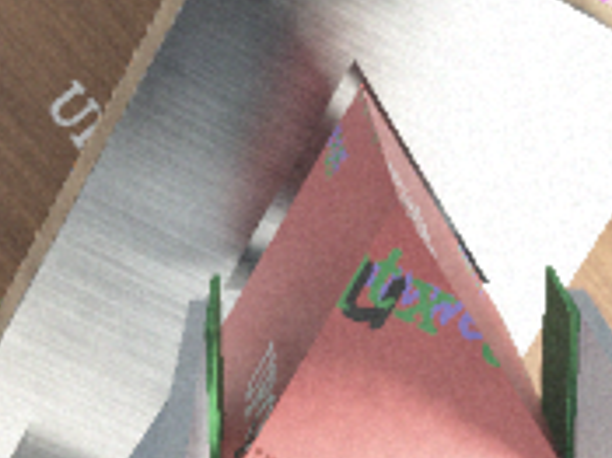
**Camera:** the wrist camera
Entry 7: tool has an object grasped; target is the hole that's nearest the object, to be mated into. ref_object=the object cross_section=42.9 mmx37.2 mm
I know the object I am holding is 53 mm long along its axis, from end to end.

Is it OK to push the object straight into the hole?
Yes. It's lined up and straight, so guide it straight in.
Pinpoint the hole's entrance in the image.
(355, 212)
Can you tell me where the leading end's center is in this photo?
(362, 247)
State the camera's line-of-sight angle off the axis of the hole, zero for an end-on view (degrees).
19°
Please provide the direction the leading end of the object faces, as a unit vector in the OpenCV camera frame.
[-0.09, -0.25, 0.96]
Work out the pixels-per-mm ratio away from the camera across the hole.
6.0
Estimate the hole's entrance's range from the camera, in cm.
21.1 cm
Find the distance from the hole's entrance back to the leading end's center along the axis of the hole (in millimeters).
16.2 mm
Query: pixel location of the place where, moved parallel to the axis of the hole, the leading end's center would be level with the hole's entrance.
(356, 212)
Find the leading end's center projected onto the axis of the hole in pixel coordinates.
(362, 248)
